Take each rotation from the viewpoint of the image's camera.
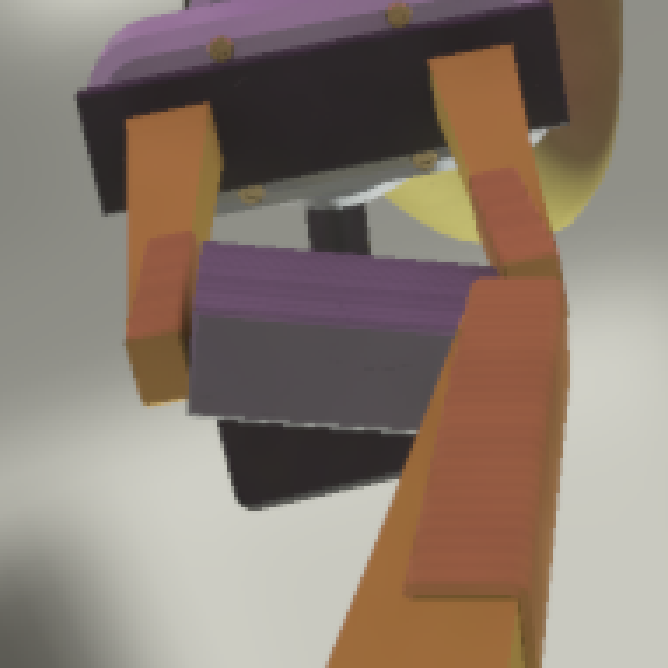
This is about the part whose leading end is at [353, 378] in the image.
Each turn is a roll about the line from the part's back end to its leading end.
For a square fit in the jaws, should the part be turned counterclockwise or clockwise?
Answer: counterclockwise
